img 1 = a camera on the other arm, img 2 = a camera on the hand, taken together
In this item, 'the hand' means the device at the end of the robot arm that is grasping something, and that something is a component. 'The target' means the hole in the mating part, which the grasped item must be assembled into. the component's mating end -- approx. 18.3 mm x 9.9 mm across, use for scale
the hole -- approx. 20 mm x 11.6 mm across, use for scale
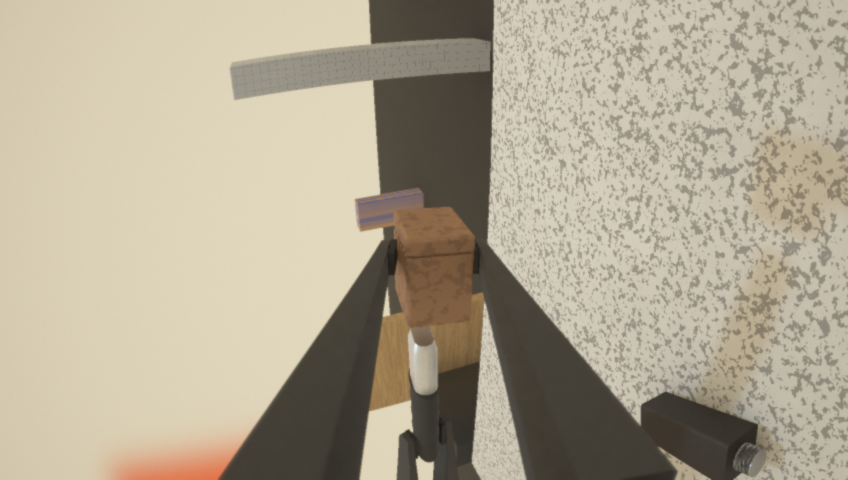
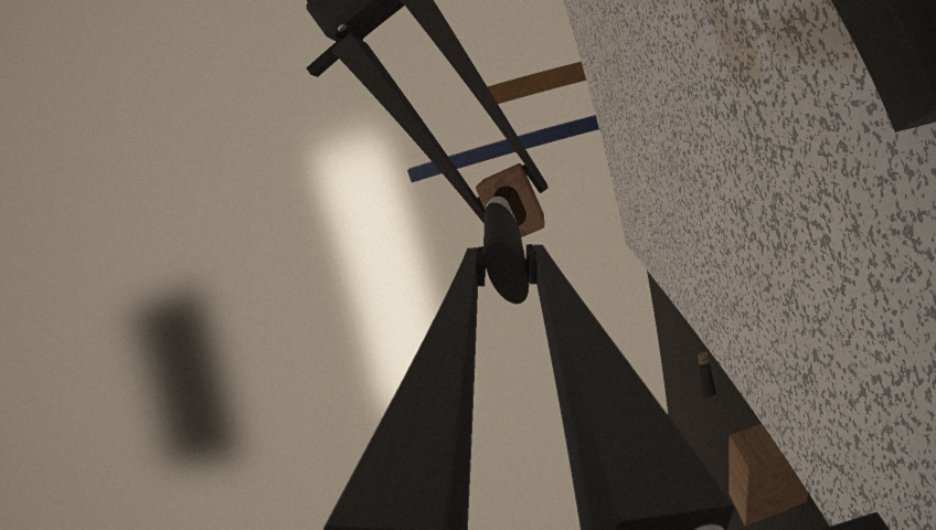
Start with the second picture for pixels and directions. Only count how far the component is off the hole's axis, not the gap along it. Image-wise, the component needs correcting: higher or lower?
Higher

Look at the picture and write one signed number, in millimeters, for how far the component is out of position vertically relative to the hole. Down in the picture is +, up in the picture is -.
+1.3 mm

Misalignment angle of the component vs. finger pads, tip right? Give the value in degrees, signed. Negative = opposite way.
0

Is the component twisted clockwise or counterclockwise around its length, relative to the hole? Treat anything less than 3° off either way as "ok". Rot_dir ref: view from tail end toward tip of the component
ok

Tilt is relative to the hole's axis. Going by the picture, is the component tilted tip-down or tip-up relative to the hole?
tip-up

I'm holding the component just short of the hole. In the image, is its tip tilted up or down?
Up

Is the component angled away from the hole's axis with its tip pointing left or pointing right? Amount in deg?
Left, 5°

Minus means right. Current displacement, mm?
3.1 mm

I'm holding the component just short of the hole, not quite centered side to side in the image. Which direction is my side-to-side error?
Leftward.

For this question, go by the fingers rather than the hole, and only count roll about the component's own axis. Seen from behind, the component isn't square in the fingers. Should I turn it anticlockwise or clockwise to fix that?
clockwise

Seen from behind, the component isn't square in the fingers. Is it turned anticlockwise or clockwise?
anticlockwise
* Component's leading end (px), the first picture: (422, 334)
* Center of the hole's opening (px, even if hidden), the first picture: (430, 303)
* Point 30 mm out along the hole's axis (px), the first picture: (430, 366)
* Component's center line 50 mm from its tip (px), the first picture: (424, 416)
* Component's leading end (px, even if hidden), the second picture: (501, 213)
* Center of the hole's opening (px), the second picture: (510, 206)
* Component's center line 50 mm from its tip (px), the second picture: (504, 249)
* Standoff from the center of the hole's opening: 13.5 mm
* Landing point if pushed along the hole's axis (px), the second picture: (503, 209)
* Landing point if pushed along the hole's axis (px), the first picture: (422, 304)

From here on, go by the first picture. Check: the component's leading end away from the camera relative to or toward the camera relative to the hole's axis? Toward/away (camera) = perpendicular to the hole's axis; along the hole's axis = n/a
Toward
